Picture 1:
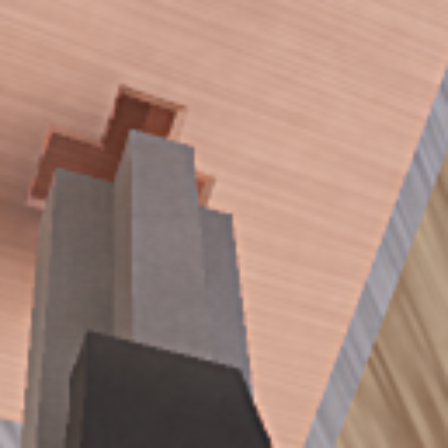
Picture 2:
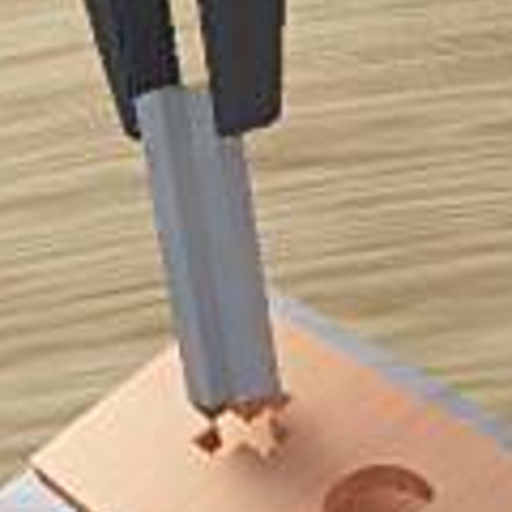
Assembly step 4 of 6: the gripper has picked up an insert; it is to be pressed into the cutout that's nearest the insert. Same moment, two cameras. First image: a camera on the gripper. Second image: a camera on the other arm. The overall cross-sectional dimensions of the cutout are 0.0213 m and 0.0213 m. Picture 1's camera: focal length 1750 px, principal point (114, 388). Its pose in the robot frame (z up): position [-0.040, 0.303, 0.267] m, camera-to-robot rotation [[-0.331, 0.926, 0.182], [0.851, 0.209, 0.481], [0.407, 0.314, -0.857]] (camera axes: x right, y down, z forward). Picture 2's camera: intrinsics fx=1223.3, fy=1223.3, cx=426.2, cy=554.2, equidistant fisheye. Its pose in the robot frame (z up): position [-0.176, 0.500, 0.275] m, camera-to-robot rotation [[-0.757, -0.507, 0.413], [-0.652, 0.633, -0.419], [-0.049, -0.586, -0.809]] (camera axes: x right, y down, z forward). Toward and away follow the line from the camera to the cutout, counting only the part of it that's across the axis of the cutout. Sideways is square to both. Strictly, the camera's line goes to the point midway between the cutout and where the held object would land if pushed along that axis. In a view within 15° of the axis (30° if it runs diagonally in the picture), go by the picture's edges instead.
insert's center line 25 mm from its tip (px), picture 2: (215, 277)

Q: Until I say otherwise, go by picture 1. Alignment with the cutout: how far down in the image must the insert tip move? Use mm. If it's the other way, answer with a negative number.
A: -2
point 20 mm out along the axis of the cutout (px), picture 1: (198, 231)
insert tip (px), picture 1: (135, 216)
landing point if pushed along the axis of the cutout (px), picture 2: (240, 412)
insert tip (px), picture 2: (234, 390)
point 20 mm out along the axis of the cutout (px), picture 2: (226, 353)
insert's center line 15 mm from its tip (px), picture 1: (136, 279)
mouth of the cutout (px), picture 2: (242, 419)

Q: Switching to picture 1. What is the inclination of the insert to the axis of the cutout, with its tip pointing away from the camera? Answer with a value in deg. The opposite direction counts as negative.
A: 15
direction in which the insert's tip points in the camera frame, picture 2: [0.11, 0.88, 0.46]
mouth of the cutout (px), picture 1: (122, 190)

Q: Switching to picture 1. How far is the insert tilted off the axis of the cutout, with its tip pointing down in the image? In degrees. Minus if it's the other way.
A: -23

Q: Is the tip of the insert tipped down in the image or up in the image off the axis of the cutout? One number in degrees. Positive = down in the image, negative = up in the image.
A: -23
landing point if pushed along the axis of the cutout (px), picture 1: (110, 202)
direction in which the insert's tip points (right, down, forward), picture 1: [0.00, -0.53, 0.85]

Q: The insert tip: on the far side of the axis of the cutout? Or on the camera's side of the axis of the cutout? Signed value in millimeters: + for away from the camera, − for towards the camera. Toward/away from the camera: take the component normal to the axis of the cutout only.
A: -1

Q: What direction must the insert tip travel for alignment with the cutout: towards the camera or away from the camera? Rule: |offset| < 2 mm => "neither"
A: neither

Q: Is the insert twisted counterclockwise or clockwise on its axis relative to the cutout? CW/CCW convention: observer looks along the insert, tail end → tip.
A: counterclockwise

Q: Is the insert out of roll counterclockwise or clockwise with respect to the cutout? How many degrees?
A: 8 degrees counterclockwise
